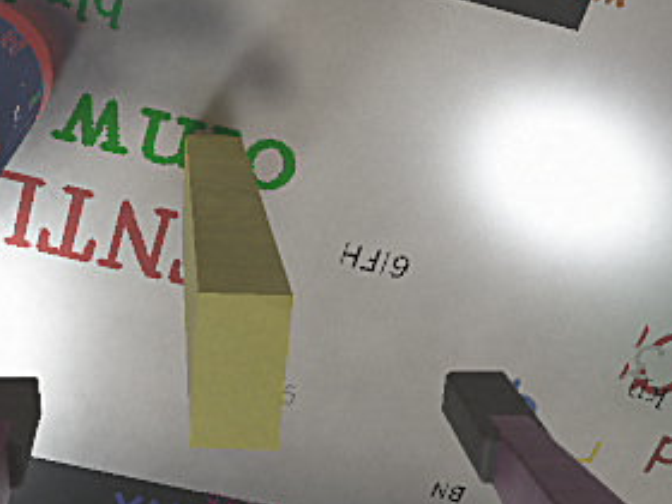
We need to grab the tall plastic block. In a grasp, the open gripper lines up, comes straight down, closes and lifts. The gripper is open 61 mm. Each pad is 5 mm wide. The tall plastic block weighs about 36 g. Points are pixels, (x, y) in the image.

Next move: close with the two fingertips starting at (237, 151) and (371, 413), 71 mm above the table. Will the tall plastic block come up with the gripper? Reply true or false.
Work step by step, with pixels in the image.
Way in: clear.
The fingers overlap it by 16 mm from their tips.
They only catch its edge, so the first finger pushes it aside.
Answer: false
